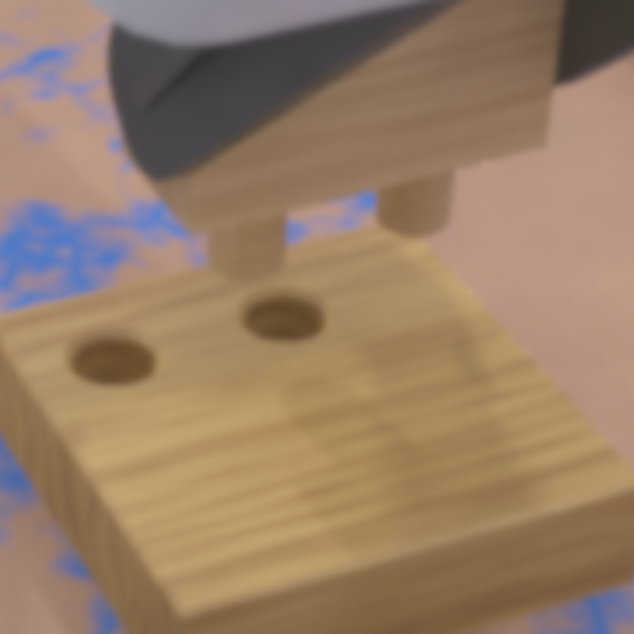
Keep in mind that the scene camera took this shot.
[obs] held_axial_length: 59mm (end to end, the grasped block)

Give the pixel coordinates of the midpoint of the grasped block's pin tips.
[330, 240]
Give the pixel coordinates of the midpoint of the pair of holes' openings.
[200, 334]
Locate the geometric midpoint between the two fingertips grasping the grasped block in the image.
[327, 71]
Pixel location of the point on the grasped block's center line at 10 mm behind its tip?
[334, 164]
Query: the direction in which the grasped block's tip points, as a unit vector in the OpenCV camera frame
[-0.04, 0.75, 0.66]
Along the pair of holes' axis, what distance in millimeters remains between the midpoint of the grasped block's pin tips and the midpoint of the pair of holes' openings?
9 mm
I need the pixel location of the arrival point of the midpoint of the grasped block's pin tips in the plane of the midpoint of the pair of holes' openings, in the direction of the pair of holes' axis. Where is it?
[327, 307]
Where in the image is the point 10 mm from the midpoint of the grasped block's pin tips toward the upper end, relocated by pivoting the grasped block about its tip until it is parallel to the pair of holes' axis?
[333, 163]
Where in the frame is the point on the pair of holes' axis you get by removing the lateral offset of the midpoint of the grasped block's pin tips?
[200, 266]
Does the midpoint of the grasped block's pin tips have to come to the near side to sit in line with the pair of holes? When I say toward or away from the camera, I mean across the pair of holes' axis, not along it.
Yes
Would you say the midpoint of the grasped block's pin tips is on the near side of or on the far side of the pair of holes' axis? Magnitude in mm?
6 mm to the far side
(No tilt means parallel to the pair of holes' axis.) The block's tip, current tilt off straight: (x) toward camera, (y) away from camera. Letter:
y
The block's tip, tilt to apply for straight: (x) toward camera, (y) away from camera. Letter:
x
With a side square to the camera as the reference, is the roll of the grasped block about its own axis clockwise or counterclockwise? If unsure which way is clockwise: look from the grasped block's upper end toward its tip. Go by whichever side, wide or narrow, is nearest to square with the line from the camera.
Counterclockwise
